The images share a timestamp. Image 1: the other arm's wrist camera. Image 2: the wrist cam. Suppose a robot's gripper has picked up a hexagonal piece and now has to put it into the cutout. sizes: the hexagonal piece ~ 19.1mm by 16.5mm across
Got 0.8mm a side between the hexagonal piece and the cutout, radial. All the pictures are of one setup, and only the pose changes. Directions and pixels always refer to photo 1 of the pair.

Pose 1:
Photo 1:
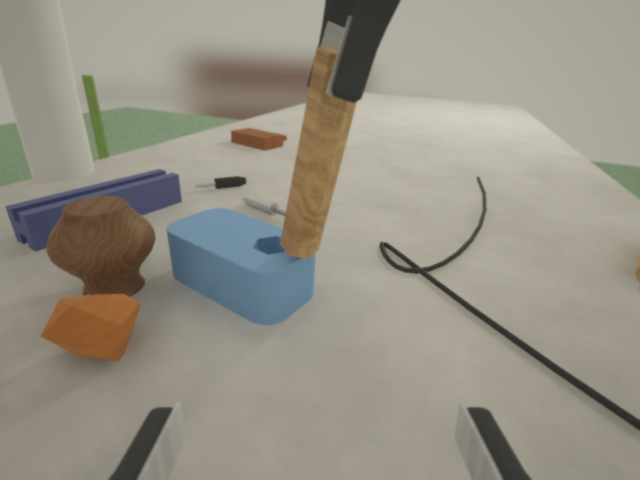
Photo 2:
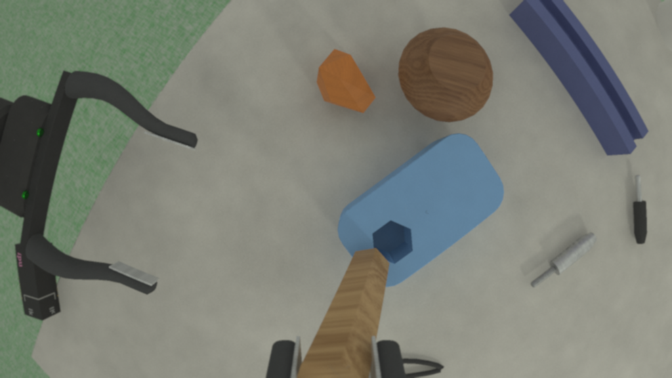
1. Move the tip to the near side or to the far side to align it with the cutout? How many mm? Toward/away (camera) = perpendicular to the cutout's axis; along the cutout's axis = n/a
far side, 8.0 mm
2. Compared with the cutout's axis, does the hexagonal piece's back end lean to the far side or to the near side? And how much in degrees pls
near side, 7°
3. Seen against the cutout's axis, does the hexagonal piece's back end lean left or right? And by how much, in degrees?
right, 9°
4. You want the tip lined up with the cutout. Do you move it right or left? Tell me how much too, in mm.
left, 13.0 mm
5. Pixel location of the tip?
(299, 247)
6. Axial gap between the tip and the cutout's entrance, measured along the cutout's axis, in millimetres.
3.1 mm

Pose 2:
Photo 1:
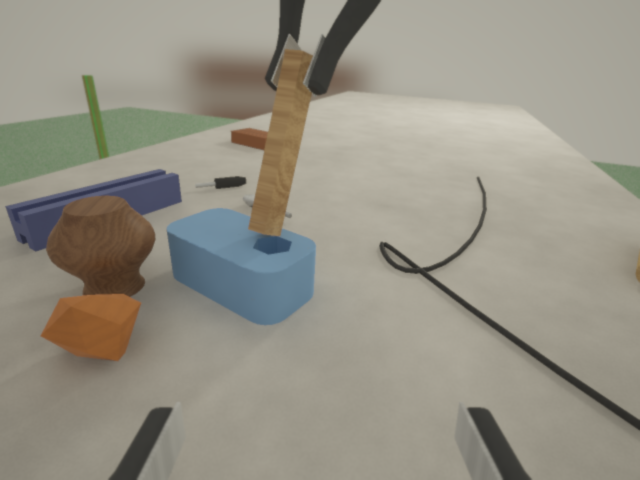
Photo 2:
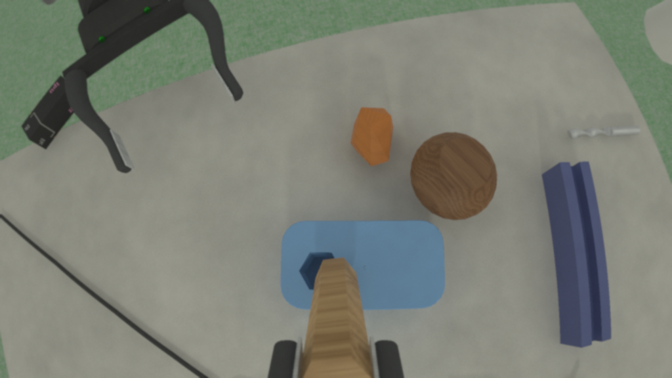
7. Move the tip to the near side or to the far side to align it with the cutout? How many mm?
near side, 6.6 mm
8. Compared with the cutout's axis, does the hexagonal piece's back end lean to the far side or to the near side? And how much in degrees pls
far side, 17°
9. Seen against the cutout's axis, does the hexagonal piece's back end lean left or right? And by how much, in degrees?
right, 13°
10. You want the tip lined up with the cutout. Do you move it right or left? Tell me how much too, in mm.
right, 4.1 mm
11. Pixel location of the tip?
(264, 231)
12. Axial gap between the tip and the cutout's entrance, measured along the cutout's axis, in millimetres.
4.3 mm

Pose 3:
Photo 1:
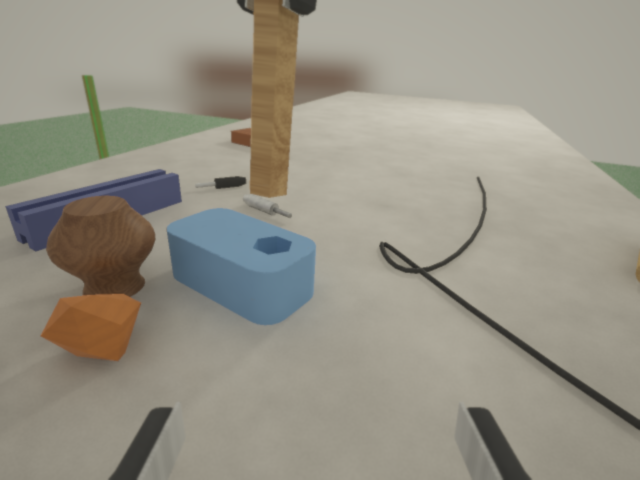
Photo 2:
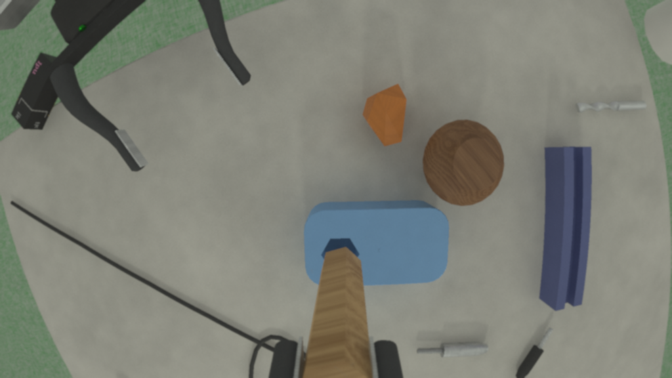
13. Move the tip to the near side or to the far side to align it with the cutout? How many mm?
far side, 2.4 mm
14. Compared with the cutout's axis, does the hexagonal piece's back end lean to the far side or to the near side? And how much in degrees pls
far side, 1°
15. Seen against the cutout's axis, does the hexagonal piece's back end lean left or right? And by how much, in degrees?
right, 3°
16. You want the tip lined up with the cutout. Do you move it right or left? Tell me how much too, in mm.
right, 2.1 mm
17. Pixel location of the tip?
(267, 190)
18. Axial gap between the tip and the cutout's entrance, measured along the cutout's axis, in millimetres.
29.5 mm

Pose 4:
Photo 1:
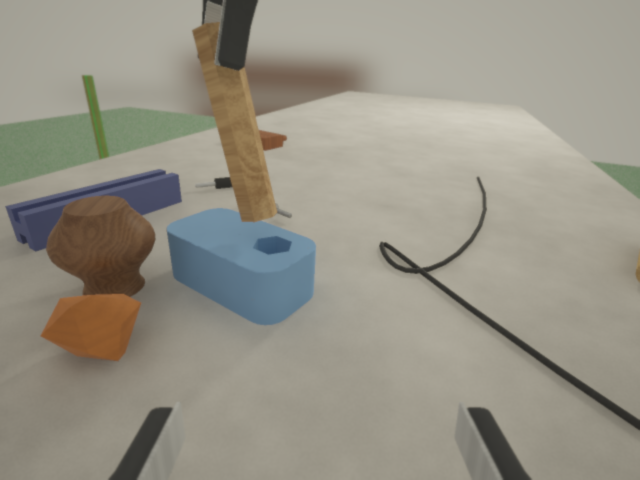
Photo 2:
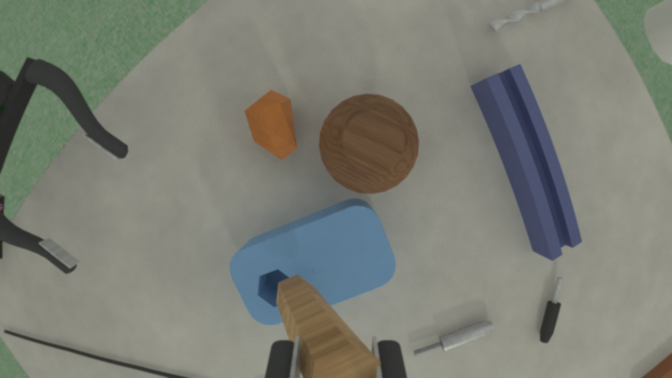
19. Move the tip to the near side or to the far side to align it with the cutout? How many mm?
near side, 9.0 mm
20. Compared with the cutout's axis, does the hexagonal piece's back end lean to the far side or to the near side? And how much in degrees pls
far side, 10°
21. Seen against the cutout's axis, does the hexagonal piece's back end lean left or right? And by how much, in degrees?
left, 12°
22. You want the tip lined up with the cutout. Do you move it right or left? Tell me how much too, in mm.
right, 6.4 mm
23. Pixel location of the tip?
(259, 216)
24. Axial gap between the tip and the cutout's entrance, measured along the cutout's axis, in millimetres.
11.5 mm
